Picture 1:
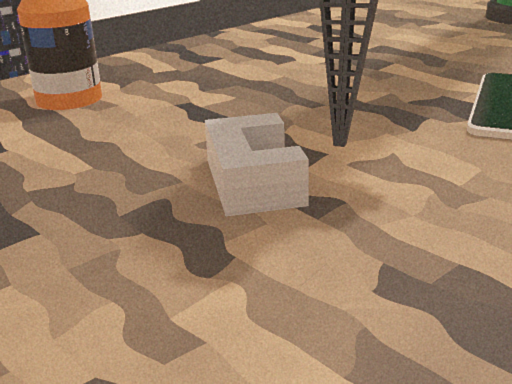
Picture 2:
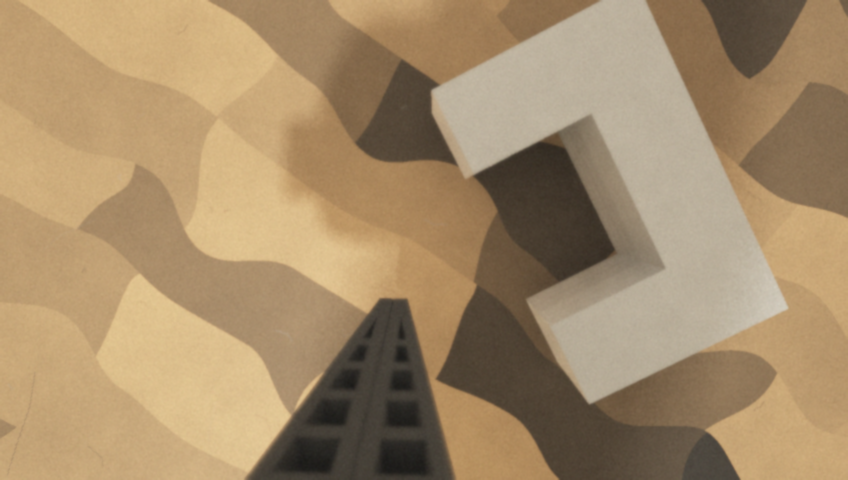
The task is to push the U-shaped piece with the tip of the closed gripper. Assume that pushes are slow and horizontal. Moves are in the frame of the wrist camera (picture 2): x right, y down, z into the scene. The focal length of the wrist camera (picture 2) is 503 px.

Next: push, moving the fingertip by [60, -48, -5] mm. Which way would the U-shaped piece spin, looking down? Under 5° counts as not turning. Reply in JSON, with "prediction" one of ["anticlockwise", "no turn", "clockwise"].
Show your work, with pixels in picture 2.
The push goes from [393, 314] to [628, 128].
In picture 2, it goes mostly right.
The center of mass is at [605, 192].
The push's line passes above the center of mass.
Pushing right, above the center of mass, turns it clockwise.
Answer: {"prediction": "clockwise"}

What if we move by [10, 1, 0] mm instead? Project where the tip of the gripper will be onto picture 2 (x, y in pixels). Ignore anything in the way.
[430, 318]

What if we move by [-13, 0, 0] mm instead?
[344, 314]
